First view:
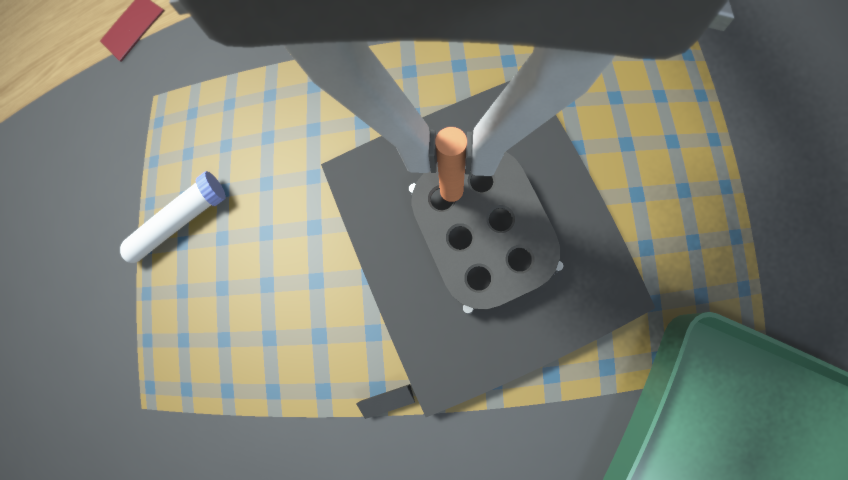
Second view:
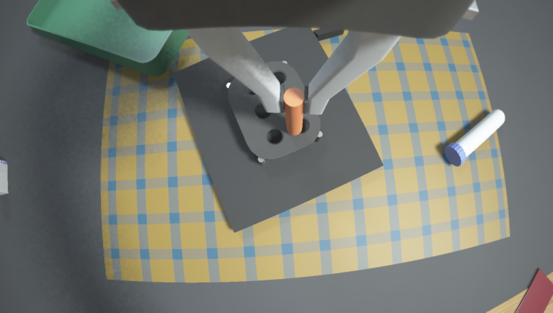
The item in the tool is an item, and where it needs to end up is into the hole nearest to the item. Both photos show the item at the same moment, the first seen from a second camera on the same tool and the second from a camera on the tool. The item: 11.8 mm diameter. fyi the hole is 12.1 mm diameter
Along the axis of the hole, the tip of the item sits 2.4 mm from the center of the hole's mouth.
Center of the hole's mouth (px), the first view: (441, 198)
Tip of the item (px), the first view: (451, 190)
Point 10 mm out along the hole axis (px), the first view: (440, 192)
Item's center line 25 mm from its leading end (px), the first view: (451, 174)
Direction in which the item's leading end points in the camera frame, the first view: [0.06, 0.18, 0.98]
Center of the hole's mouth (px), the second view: (300, 124)
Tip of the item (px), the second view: (294, 127)
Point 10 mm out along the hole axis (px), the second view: (301, 121)
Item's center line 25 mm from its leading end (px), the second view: (294, 117)
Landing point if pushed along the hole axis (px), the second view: (294, 128)
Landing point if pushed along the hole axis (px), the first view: (451, 191)
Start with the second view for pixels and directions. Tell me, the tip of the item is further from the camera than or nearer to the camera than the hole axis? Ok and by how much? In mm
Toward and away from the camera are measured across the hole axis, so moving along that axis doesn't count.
Nearer, 4 mm
